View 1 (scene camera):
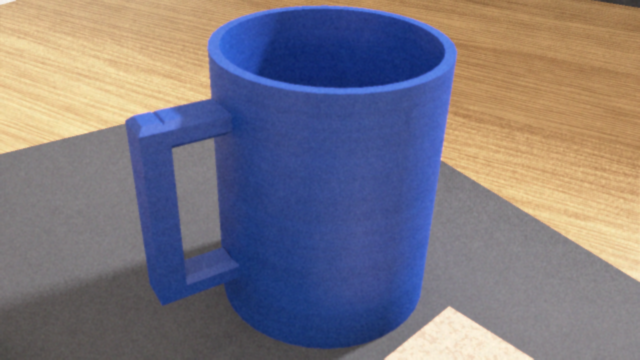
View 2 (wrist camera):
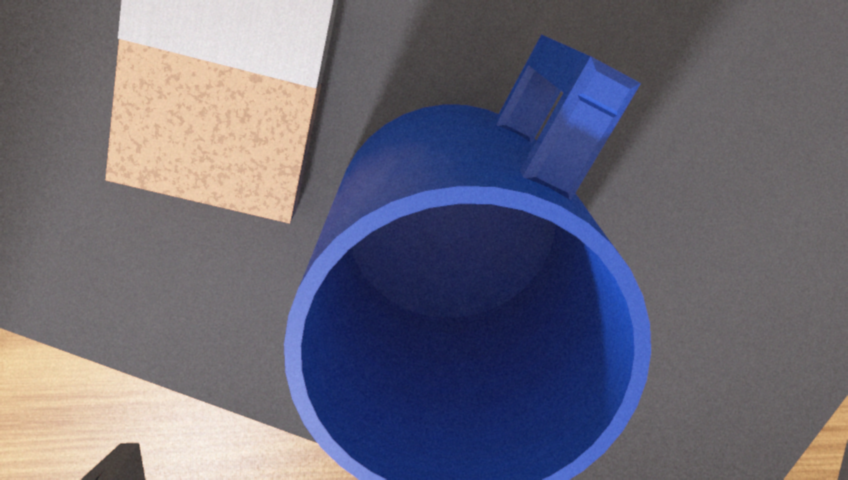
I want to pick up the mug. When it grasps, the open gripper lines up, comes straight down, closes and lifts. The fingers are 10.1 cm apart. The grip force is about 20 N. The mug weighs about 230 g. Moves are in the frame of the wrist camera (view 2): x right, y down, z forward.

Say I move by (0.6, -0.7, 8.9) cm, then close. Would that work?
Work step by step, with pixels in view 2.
Open fingertips: (295, 333) and (666, 331)
Their height above the table: 5.9 cm
Way in: clear.
The fingers overlap it by 3.8 cm from their tips.
Width at the pads: 7.6 cm
Once gripped, the pads press on it about 10° from head-on.
Weight: about 230 g
Center of mass: (465, 247), 1.9 cm horizontally from the middle of where it's gripped
The pads can hold that.
Answer: Yes.
